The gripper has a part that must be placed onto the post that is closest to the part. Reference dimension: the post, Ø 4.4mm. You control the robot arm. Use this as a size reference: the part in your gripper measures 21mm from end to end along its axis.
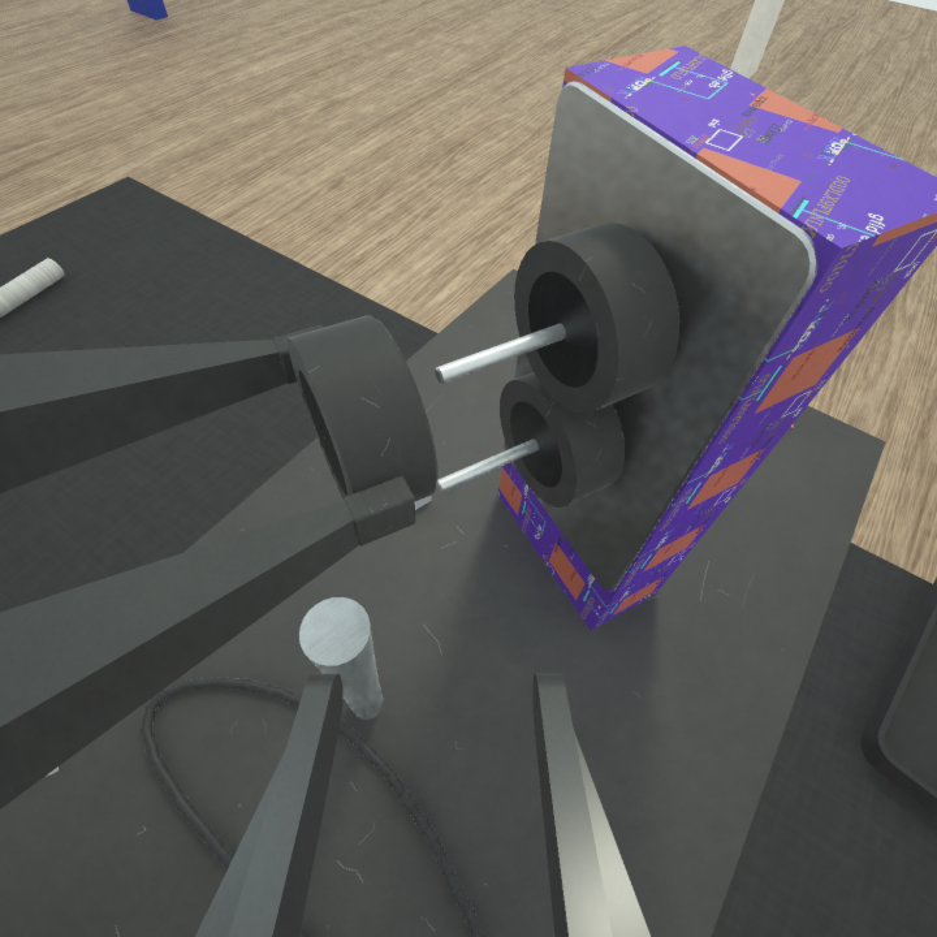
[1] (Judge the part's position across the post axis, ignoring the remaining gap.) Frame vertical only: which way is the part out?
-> Toward the bottom
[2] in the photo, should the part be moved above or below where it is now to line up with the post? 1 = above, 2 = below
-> 1
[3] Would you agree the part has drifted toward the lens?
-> No
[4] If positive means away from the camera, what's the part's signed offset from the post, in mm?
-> +4.2 mm
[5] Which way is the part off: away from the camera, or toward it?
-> away
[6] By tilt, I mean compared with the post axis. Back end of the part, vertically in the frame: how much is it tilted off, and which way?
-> 2°, up
